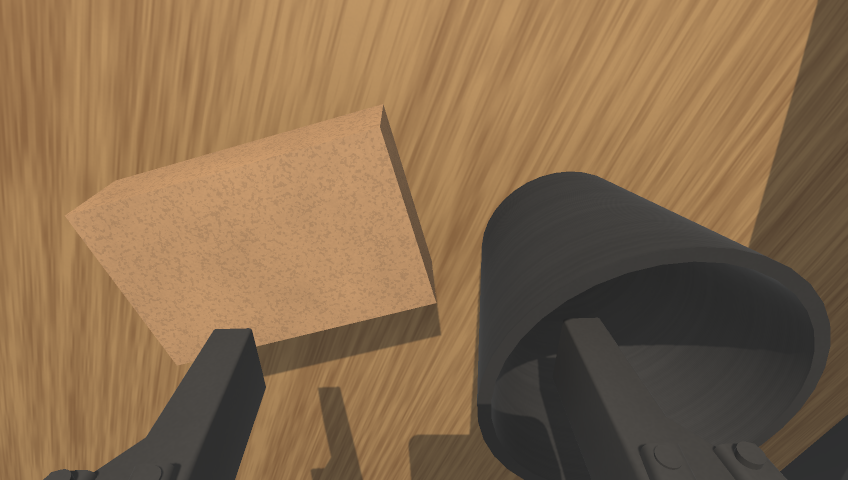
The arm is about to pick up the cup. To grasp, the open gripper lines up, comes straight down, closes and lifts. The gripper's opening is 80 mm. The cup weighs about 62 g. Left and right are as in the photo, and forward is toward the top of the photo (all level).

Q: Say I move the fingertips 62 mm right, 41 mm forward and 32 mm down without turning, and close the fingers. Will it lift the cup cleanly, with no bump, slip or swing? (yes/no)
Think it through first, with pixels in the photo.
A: Open fingertips: (481, 167) and (752, 162)
Their height above the table: 28 mm
Way in: clear.
The fingers overlap it by 47 mm from their tips.
They meet a corner or a slope.
That's too steep for friction to hold.
Answer: no
